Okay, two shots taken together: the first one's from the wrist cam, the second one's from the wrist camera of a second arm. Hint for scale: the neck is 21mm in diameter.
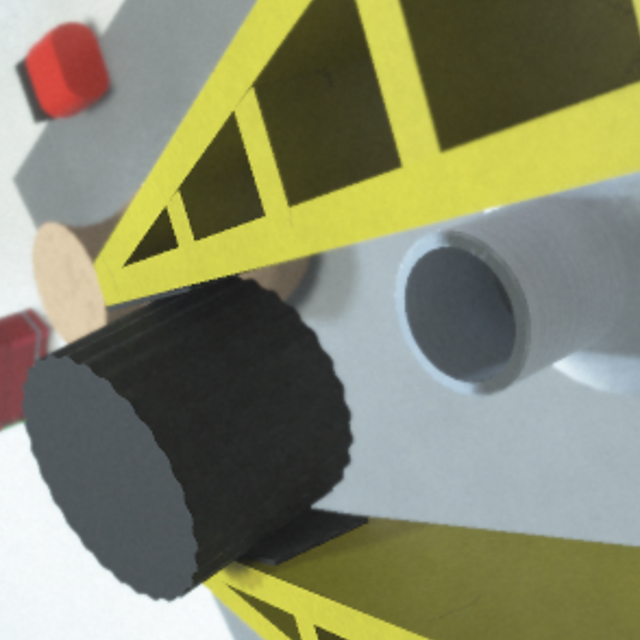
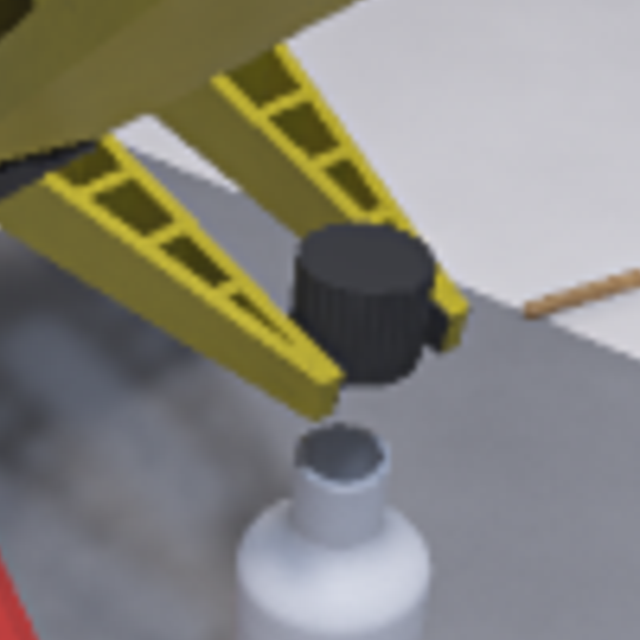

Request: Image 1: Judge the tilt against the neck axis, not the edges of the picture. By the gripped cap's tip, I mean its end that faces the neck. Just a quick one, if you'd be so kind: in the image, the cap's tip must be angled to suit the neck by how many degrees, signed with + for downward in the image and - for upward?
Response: +6°

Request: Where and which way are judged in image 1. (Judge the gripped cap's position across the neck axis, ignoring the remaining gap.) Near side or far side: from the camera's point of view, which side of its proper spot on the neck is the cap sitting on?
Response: Far side

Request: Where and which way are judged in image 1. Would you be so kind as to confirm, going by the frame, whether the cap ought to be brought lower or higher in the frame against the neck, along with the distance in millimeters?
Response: Lower, 1.5 mm

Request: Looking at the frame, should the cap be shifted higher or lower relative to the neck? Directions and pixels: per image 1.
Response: Lower
